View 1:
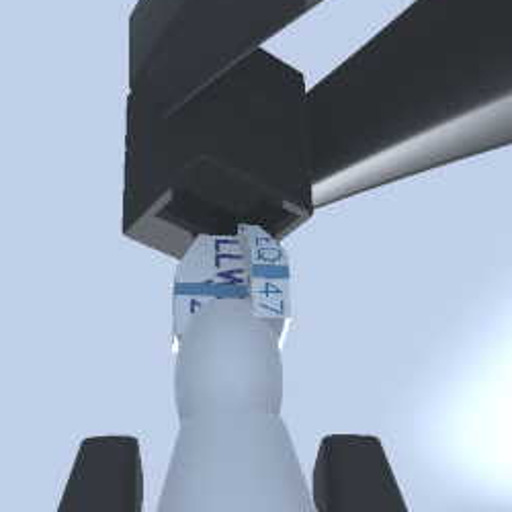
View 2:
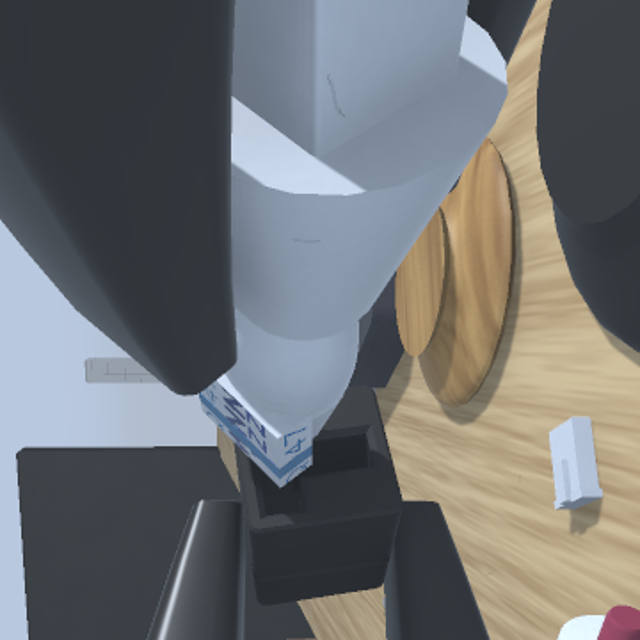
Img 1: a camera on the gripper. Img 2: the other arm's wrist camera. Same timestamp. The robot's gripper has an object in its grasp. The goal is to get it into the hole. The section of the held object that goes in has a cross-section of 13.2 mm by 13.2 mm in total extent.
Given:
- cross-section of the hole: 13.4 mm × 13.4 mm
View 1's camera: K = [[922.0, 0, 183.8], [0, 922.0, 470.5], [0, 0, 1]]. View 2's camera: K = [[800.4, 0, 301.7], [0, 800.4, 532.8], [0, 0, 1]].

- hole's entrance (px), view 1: (216, 225)
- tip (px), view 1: (226, 241)
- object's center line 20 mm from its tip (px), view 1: (228, 380)
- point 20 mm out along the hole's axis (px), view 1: (218, 364)
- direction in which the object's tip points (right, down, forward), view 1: [0.01, -0.93, 0.38]
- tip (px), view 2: (288, 445)
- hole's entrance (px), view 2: (314, 454)
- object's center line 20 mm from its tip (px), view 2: (283, 327)
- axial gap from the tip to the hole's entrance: 0.02 cm
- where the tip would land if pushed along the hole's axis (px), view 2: (288, 446)
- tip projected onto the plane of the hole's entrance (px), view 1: (226, 240)
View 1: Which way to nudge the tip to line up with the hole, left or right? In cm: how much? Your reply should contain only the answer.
0.12 cm left
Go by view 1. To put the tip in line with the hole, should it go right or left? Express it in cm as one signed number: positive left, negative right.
0.12
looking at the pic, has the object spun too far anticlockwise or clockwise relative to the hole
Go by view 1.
anticlockwise
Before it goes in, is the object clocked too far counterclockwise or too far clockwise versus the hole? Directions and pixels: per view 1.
counterclockwise
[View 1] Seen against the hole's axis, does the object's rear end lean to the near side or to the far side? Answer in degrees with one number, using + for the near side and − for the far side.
-1
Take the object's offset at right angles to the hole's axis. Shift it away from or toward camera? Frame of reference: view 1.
Toward
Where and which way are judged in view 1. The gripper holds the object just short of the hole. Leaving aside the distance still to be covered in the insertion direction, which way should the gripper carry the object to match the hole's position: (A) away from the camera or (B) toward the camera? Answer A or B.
B
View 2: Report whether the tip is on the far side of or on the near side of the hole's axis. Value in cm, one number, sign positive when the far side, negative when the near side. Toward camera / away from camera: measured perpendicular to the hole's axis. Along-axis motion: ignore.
0.11
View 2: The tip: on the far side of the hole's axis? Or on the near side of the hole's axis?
far side
